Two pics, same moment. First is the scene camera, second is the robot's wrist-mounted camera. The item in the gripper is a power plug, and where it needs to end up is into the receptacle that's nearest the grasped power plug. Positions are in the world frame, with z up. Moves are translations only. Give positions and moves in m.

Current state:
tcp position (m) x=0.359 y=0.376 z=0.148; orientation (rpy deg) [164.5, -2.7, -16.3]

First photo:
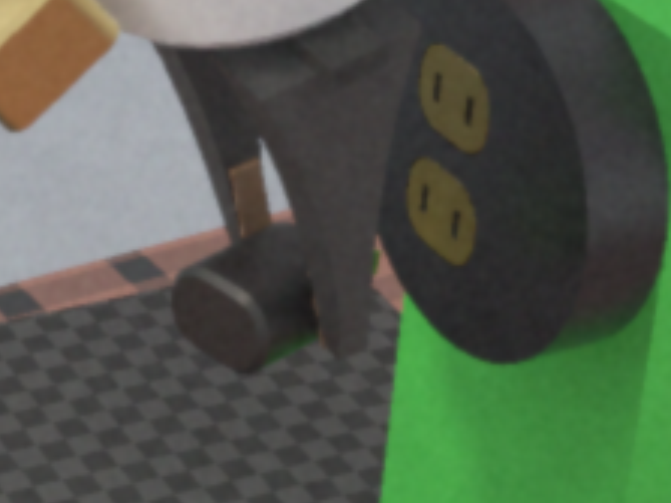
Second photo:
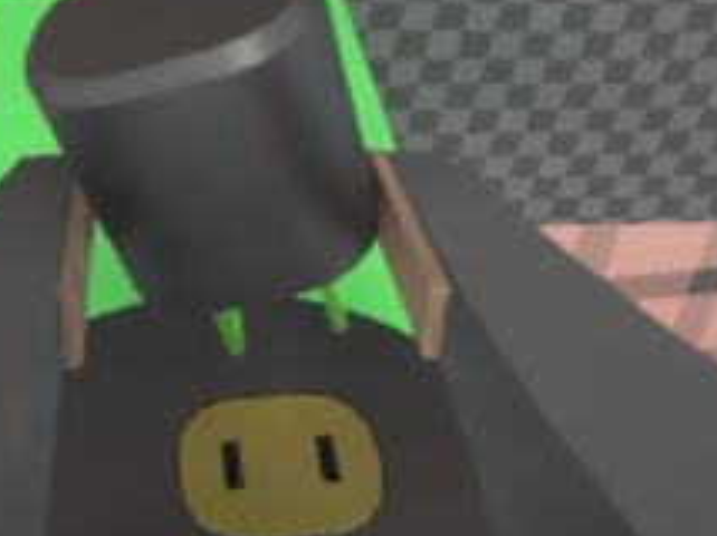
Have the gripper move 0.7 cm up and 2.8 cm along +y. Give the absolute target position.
x=0.359 y=0.404 z=0.155
